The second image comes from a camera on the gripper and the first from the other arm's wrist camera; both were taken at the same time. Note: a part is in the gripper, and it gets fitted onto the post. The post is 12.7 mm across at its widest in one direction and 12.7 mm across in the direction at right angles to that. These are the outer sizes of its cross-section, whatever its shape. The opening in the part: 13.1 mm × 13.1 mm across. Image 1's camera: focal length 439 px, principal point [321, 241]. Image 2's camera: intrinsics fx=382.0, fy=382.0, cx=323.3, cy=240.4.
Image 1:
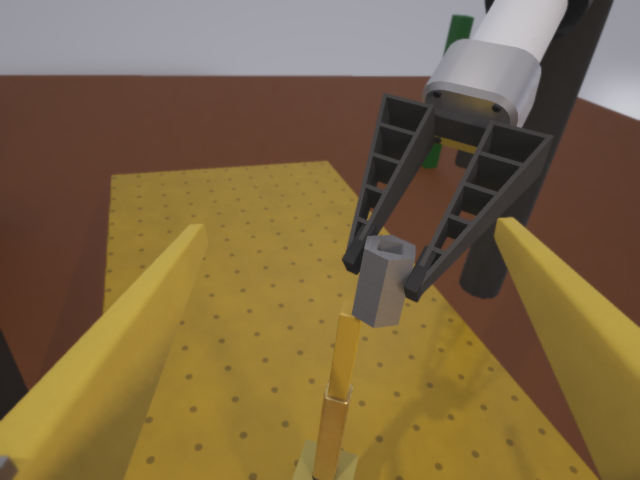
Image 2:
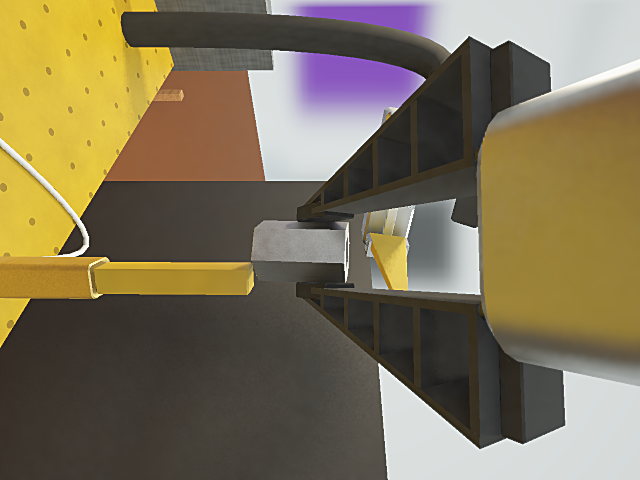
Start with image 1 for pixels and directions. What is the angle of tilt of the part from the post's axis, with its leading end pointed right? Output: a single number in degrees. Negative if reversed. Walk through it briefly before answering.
Leading end at [375, 312]
30 mm back along its center line: [386, 266]
If it were straight, that would be at [384, 270]
The difference has a component of 0.9 px right
At about 1.93 px/mm, that's 0.9 / 1.93 = 0.5 mm
Its rear end leans asin(0.5 / 30) = 1° that way, so its leading end points left
Answer: -1
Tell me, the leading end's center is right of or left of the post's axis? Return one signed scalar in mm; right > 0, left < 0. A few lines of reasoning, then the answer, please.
Leading end at [375, 312], post at [352, 308]
Gap along the axis ≈ 4.5 mm
Pushed straight on, it lands at [374, 318]
Its miss has a component of 23.4 px right
Scale that way ≈ 1.76 px/mm
Offset = 23.4 / 1.76 = 13.3 mm
Answer: +13.3
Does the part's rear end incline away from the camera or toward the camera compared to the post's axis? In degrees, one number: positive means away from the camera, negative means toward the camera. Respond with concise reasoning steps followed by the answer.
Leading end at [375, 312]
30 mm back along its center line: [386, 266]
If it were straight, that would be at [384, 270]
The difference has a component of 3.9 px away from the camera
At about 1.12 px/mm, that's 3.9 / 1.12 = 3.5 mm
Its rear end leans asin(3.5 / 30) = 7° that way, so its leading end points toward the camera
Answer: +7
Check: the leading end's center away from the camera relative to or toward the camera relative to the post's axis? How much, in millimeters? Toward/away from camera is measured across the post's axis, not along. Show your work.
Image 1: leading end at [375, 312], post at [352, 308]
Image 2: leading end at [260, 249], post at [251, 278]
Let g be the gap along the axis, d the offset away from image 1's camera, and s the offset to the right in image 1
s ≈ 13.3 mm
In image 1 it looks 0.4 mm out along the axis: 0.75 g + 0.67 d - 0.02 s = 0.4
In image 2 it looks 4.1 mm out along the axis: 0.98 g - 0.19 d - 0.08 s = 4.1
Solving: g = 4.5 mm, d = -4.0 mm
Answer: Toward, 4.0 mm
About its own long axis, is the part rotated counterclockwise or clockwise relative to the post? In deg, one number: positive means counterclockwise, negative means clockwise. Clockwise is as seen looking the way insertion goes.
+4
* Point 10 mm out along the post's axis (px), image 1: [354, 295]
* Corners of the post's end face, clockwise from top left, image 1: [345, 300], [363, 305], [359, 317], [341, 312]
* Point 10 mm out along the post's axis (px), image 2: [271, 278]
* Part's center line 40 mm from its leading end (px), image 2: [342, 252]
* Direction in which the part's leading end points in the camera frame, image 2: [-0.99, -0.02, 0.14]
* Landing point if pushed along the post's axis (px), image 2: [251, 249]
